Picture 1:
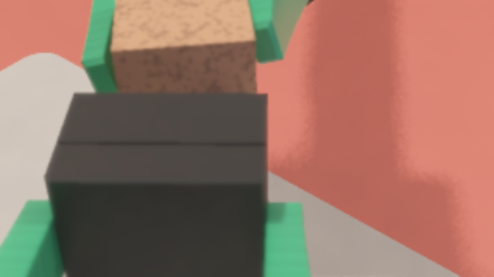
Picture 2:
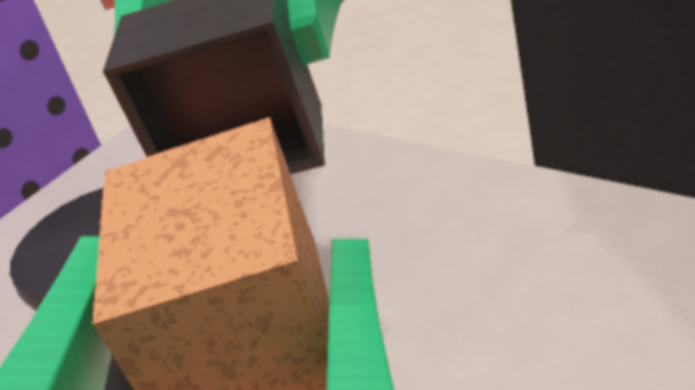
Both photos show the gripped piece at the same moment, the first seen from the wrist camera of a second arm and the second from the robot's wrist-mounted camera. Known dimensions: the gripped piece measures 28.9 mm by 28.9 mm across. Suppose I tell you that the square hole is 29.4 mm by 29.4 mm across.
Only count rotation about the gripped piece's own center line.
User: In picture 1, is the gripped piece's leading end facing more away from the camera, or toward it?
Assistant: Toward
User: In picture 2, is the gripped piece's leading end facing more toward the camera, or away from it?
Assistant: Away
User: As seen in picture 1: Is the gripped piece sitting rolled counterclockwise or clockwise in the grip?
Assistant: Clockwise
